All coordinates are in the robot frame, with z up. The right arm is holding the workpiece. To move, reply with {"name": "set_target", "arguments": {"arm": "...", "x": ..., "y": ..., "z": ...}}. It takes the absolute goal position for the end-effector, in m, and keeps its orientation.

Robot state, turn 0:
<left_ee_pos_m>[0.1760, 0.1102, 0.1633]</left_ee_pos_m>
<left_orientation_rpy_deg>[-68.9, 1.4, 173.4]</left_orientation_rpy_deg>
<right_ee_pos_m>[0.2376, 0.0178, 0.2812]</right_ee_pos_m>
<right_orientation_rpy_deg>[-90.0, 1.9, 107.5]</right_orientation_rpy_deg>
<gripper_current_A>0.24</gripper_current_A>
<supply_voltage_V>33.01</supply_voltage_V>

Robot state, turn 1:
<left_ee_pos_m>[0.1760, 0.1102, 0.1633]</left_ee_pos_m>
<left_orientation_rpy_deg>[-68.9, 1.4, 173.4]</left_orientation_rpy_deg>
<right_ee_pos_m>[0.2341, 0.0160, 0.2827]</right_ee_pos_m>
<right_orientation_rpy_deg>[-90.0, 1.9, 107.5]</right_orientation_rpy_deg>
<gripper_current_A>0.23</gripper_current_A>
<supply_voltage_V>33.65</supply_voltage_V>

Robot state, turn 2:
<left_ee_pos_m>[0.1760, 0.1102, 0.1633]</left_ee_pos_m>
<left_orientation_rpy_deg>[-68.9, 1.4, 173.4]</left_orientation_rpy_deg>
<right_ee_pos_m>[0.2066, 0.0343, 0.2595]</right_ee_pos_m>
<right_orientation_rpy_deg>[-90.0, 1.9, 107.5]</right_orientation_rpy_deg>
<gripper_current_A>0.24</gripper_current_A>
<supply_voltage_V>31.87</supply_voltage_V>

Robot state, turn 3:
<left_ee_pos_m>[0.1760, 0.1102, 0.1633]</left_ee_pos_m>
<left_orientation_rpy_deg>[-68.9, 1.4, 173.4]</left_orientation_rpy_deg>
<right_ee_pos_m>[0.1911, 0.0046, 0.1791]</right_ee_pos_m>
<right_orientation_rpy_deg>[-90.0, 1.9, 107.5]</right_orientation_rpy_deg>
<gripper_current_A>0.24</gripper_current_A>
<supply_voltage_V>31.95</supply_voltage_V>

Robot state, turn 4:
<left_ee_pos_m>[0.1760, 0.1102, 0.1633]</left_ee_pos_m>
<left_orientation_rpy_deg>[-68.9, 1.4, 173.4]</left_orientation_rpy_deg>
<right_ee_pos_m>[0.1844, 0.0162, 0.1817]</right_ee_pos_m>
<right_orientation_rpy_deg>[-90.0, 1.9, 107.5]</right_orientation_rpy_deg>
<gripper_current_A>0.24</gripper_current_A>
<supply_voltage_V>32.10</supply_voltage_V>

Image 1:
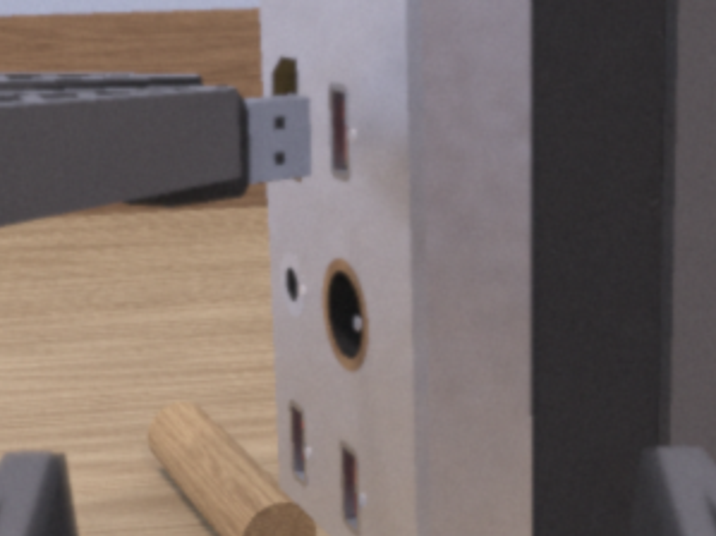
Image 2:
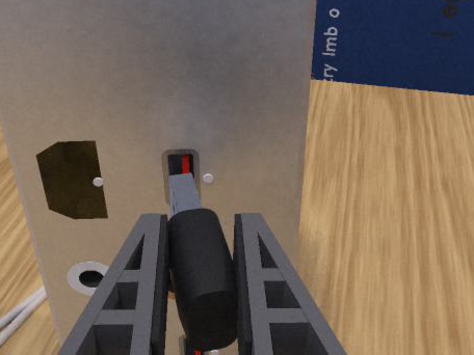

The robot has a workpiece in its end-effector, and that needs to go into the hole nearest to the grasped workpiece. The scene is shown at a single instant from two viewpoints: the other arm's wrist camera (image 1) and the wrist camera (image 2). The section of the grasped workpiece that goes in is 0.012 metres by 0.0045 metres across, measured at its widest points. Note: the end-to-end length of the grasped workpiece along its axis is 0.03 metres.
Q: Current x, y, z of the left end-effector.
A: [0.1760, 0.1102, 0.1633]
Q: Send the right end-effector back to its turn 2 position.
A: {"name": "set_target", "arguments": {"arm": "right", "x": 0.2066, "y": 0.0343, "z": 0.2595}}
